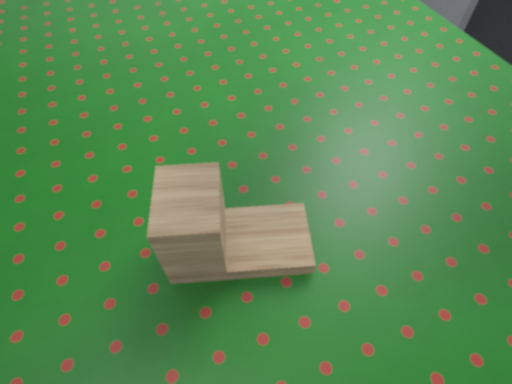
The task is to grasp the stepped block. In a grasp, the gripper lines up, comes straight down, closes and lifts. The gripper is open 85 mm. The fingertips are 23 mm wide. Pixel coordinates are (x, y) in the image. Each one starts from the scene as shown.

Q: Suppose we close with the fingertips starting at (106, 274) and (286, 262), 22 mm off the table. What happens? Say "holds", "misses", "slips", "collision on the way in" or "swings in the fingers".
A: holds

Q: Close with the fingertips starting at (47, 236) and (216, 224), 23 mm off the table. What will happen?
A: A finger hits the stepped block on the way in.

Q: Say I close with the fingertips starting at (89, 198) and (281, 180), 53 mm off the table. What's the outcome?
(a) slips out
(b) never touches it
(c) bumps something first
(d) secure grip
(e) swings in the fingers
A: b

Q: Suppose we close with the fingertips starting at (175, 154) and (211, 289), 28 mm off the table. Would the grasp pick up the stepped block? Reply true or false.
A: true

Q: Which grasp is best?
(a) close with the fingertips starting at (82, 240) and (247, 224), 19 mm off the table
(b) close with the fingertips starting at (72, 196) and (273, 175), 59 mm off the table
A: (a)

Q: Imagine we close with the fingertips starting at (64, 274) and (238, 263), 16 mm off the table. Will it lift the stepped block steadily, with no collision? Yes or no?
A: Yes

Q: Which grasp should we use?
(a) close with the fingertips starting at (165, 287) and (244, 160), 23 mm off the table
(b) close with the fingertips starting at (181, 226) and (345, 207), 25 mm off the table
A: (a)

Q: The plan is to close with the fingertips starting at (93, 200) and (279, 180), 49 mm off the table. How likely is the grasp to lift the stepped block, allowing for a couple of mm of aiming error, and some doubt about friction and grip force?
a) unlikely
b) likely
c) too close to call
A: c
